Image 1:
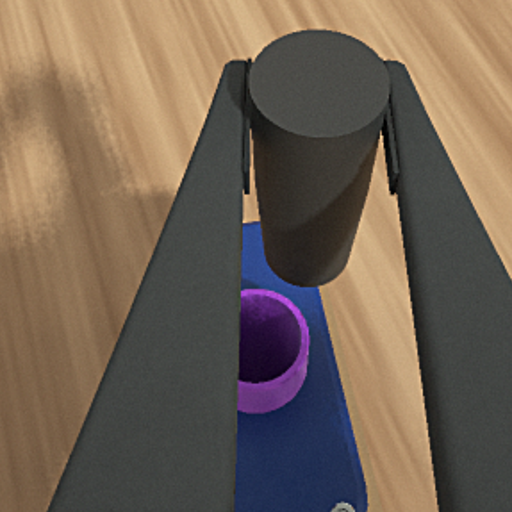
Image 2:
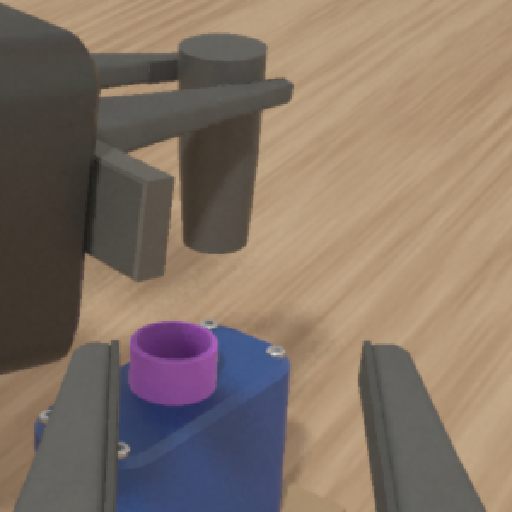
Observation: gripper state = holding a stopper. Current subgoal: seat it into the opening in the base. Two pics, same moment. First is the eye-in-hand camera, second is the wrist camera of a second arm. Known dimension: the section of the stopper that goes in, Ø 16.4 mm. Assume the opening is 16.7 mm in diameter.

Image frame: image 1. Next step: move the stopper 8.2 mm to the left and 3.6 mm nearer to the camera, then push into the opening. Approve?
Yes. It's already straight, so go ahead.
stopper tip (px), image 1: (306, 247)
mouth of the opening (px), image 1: (255, 337)
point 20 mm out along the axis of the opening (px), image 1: (254, 285)
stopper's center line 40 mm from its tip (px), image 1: (318, 87)
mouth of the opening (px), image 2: (173, 340)
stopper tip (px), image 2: (215, 240)
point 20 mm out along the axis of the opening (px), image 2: (176, 258)
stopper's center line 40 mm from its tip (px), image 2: (222, 53)
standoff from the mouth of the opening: 26.4 mm
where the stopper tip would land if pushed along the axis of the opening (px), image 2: (210, 350)
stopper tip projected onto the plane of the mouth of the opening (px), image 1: (301, 319)
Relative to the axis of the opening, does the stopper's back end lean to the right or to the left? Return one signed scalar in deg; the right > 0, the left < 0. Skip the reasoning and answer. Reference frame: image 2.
0
